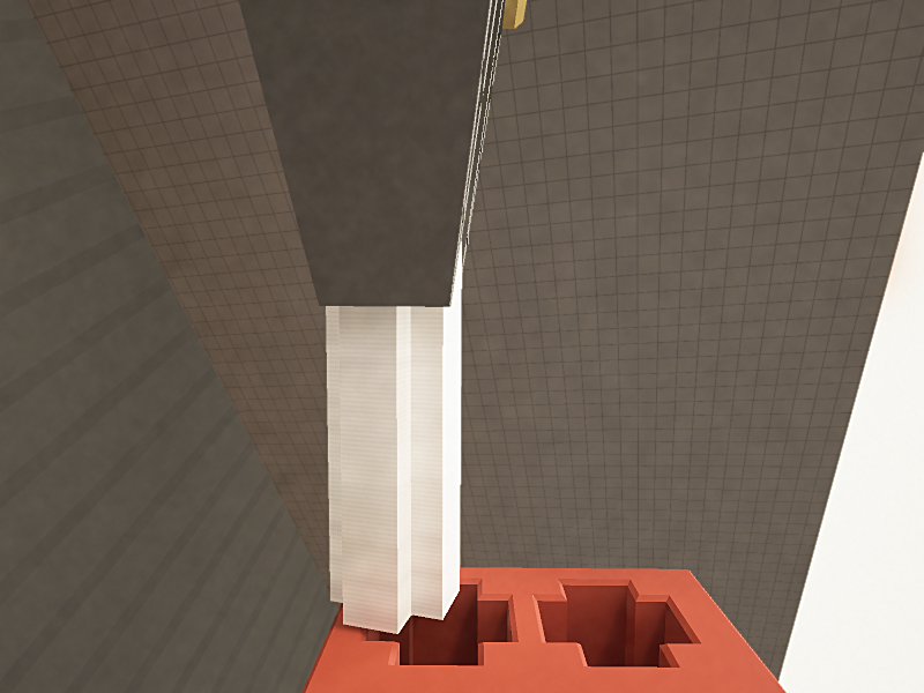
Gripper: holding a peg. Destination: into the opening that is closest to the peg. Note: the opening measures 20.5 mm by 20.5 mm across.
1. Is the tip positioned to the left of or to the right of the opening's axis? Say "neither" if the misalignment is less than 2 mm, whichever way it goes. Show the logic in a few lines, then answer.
Tip at [396, 595], opening at [441, 615]
Gap along the axis ≈ 0.9 mm
Pushed straight in, it lands at [396, 600]
Its miss has a component of 45.1 px left
Scale that way ≈ 6.63 px/mm
Offset = 45.1 / 6.63 = 6.8 mm
Answer: left
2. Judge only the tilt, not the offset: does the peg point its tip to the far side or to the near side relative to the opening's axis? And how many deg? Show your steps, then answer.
If it were straight, the peg would be seen about 61° from end-on
It's seen about 61° from end-on
Its rear end leans 61 - 61 = 0°
Answer: 0 deg
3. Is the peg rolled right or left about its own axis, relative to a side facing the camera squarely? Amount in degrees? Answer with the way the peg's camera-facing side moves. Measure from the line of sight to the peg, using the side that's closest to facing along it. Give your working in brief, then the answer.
Across its tip, its midline runs from [344, 586] to [451, 604]
Square to the camera, that would run from [336, 599] to [453, 591]
So it's rolled about 24° left
Answer: 24 deg left
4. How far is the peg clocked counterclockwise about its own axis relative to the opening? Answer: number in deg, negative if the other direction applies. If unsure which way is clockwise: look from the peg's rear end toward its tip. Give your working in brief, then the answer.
Across its tip, its midline runs from [344, 586] to [451, 604]
Matched to the opening, that would run from [338, 594] to [453, 595]
So it's rolled about 15° clockwise
Answer: -15
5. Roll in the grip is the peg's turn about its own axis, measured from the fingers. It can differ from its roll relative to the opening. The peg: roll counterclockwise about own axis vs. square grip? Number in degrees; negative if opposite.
-15
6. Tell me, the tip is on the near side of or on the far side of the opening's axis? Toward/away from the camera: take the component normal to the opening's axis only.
far side
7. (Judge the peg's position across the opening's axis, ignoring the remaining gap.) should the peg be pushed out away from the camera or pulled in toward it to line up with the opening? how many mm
pulled in toward the camera, 4.6 mm
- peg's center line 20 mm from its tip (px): [395, 469]
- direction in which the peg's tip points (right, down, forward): [-0.01, 1.00, 0.09]
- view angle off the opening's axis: 59 deg
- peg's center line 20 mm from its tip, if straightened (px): [395, 469]
